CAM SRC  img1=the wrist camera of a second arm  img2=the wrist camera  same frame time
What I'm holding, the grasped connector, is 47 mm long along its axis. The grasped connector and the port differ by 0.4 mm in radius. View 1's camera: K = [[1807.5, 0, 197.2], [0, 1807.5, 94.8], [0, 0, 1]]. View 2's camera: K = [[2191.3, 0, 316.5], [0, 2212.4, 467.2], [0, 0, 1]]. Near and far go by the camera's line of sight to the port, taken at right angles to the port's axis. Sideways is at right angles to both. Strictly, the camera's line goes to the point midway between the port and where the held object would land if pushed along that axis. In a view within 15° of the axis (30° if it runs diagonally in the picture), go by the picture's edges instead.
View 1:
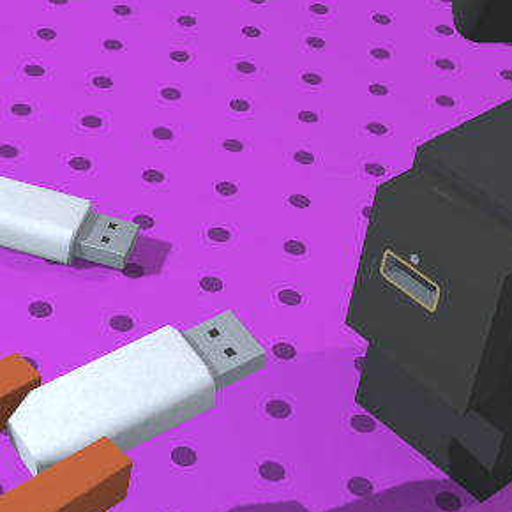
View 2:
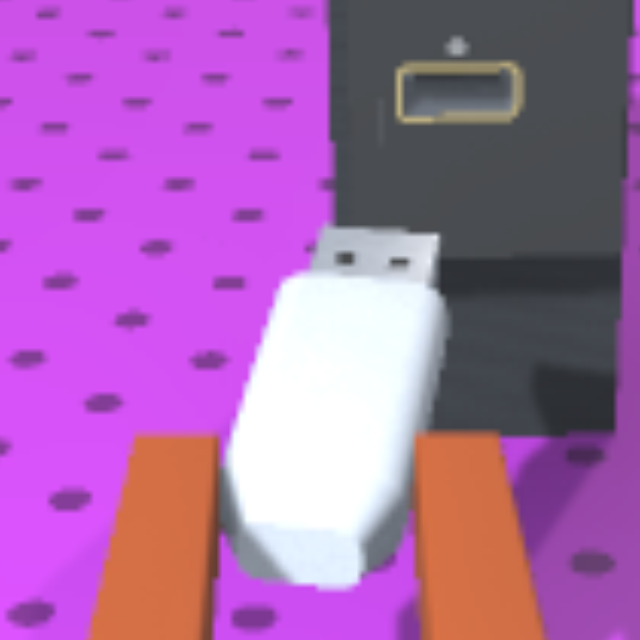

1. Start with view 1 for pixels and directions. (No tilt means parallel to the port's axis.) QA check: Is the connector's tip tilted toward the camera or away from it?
The tip is tilted 13.8° toward the camera.
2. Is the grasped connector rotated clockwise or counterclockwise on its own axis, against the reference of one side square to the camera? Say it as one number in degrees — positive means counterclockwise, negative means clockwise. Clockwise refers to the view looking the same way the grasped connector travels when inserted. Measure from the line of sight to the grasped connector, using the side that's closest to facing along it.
34.4
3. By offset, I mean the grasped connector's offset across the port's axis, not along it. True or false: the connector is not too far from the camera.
False
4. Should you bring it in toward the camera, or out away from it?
In toward the camera
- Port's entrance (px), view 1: (409, 280)
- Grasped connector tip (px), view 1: (247, 337)
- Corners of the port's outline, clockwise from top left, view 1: (387, 251), (437, 288), (432, 309), (382, 272)
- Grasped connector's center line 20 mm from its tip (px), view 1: (154, 383)
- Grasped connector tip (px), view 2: (381, 247)
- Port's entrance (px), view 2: (457, 92)
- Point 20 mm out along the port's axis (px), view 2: (467, 158)
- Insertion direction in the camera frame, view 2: [0.00, -0.49, 0.87]
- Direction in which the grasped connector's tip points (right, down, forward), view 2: [0.17, -0.63, 0.76]
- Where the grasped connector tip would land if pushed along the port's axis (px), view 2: (373, 128)
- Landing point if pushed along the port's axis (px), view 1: (369, 269)
